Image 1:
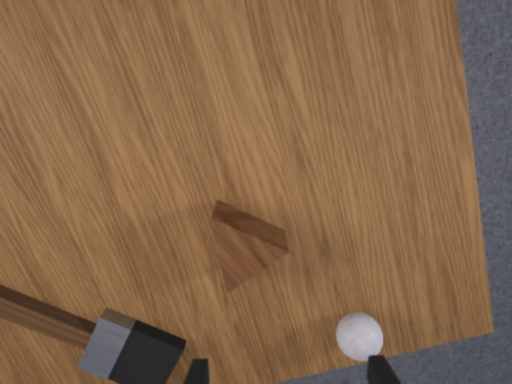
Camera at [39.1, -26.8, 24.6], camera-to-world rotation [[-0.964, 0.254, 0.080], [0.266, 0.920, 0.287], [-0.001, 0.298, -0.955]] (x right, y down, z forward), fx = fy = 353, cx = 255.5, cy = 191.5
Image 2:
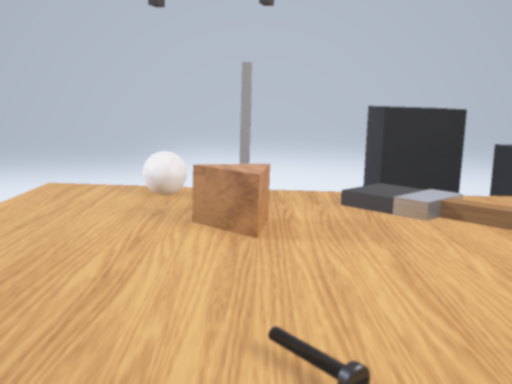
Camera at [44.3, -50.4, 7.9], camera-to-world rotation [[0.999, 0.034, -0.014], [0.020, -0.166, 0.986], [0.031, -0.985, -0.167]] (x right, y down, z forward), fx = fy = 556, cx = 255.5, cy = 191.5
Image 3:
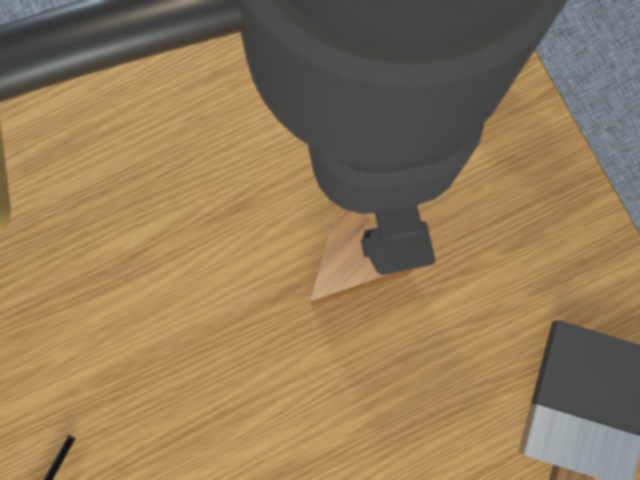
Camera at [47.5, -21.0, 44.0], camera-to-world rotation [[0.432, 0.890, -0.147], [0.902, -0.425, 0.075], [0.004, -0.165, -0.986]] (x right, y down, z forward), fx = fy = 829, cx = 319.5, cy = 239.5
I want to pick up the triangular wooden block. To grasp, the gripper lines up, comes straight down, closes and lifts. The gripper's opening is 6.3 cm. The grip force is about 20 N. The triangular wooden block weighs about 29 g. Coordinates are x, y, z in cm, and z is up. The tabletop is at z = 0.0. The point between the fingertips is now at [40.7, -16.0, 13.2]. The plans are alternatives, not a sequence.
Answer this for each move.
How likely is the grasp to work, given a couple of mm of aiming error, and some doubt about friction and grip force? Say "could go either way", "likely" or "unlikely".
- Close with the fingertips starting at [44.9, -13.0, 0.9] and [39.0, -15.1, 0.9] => unlikely
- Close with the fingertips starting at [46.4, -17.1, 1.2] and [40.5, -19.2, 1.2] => could go either way
